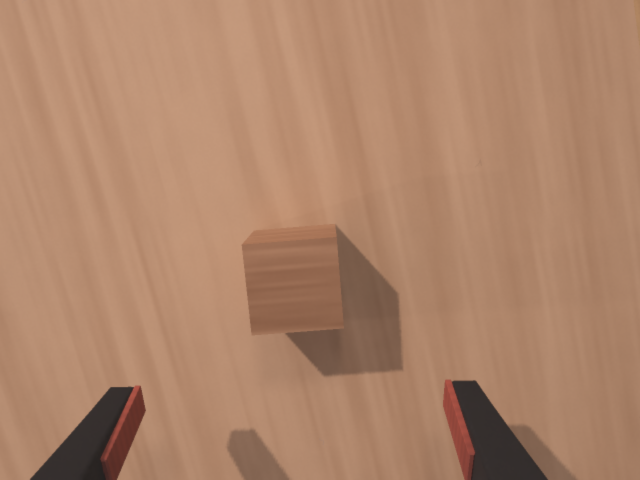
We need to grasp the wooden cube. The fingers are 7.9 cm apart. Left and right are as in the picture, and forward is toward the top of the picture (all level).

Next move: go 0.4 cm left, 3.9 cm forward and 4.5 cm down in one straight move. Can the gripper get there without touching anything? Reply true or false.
false
